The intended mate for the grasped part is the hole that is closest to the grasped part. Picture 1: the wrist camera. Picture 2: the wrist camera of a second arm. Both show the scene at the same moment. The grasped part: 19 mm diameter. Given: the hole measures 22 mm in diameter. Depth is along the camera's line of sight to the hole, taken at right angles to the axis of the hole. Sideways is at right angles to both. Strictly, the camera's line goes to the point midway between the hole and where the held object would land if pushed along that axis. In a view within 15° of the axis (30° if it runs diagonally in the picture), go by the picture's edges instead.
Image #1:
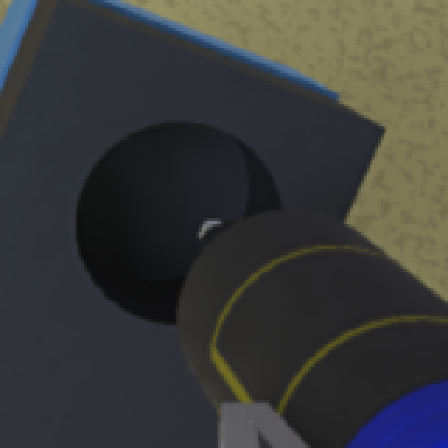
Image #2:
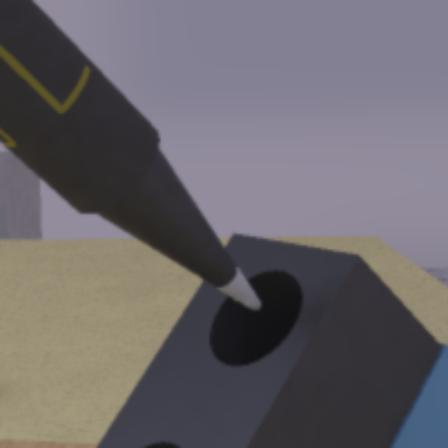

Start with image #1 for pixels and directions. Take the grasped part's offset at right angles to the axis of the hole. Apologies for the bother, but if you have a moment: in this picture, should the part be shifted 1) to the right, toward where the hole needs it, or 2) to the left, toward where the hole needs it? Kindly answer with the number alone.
2

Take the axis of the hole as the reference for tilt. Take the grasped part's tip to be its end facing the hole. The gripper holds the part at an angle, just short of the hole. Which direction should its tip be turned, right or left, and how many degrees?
Right, 2.1 degrees

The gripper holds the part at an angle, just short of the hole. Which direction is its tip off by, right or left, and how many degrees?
Left, 2.1 degrees
